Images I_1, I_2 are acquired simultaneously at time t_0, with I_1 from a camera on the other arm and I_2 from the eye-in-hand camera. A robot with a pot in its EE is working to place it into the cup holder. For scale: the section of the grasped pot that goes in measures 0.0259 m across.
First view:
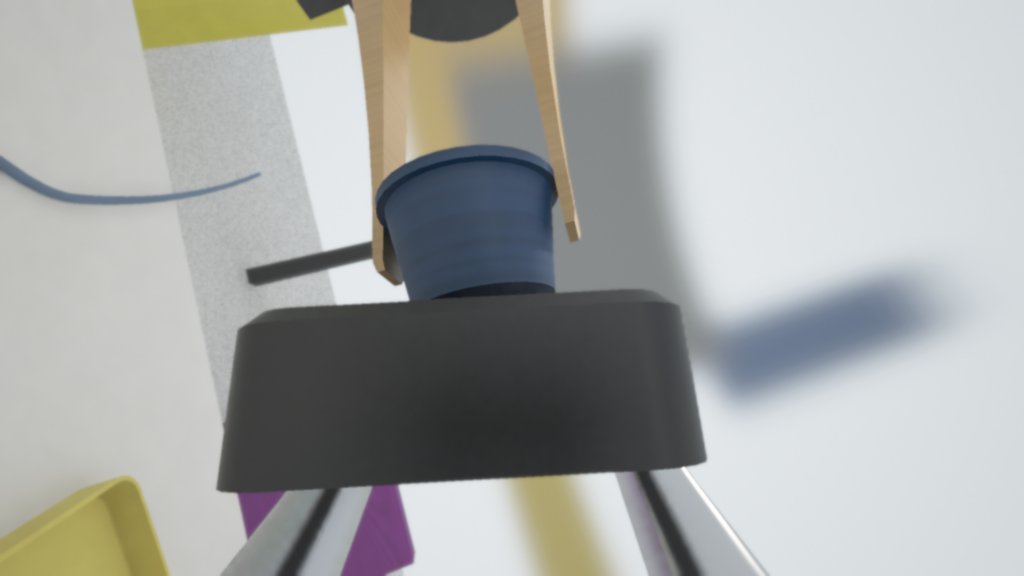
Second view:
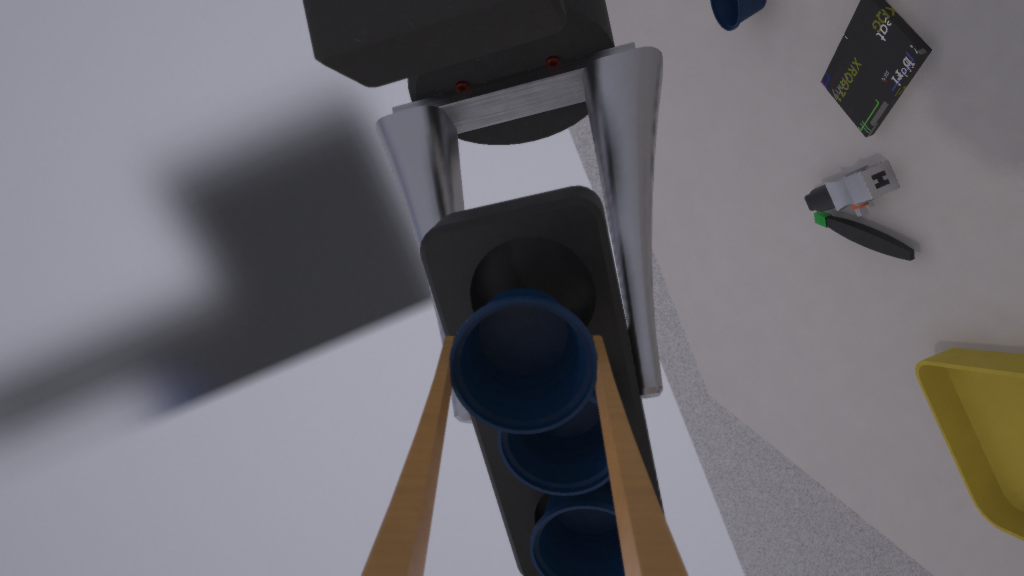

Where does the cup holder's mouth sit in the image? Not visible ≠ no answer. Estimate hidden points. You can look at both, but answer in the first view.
(461, 334)

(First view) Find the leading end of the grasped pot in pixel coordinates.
(485, 304)

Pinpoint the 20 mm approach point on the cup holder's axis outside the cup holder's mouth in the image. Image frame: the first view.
(459, 220)

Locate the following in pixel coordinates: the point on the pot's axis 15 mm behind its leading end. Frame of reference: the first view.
(473, 229)

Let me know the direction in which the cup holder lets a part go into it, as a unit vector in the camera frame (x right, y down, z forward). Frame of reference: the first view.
[0.05, 0.96, -0.28]

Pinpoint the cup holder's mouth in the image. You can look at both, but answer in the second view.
(532, 297)

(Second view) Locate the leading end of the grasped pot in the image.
(523, 333)

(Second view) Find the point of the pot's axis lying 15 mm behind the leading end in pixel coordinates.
(523, 357)

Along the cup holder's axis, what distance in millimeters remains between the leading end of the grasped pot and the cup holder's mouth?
6.5 mm

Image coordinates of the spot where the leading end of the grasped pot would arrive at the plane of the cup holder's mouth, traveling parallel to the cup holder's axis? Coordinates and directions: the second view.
(525, 323)

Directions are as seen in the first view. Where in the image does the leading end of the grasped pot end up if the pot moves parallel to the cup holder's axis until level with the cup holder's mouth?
(486, 340)

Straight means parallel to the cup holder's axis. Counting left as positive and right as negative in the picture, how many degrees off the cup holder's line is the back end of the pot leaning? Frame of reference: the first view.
7°

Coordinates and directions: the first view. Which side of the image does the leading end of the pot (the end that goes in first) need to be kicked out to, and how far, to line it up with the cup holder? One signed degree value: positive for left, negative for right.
7°

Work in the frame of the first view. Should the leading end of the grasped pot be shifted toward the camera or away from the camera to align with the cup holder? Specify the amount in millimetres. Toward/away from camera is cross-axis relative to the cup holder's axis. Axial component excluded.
7.0 mm toward
